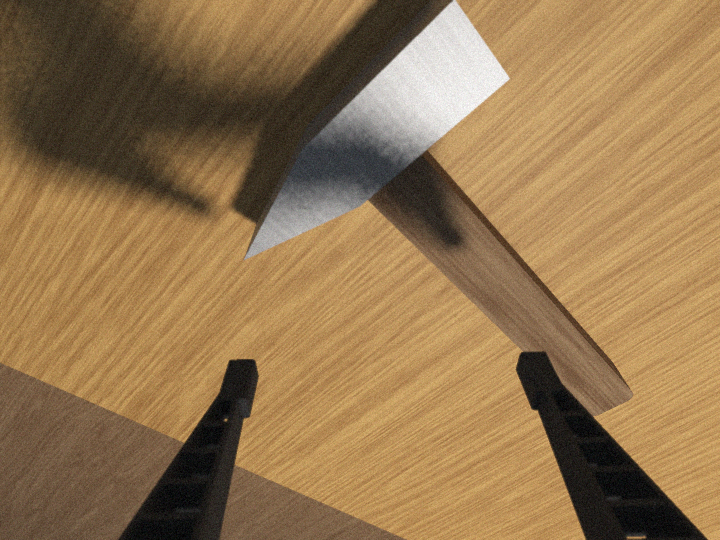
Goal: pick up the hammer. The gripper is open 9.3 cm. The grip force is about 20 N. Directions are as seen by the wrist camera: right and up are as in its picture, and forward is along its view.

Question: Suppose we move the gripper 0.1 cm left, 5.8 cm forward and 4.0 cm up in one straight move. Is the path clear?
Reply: No

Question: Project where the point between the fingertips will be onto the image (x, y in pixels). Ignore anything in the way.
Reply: (377, 257)

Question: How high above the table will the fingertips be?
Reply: 1.0 cm

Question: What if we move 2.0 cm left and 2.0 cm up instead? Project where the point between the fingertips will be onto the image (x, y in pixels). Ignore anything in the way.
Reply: (331, 308)

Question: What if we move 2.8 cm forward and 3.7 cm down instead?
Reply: (383, 438)

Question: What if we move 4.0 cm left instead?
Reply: (275, 364)

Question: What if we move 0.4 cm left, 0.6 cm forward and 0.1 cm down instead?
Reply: (375, 362)
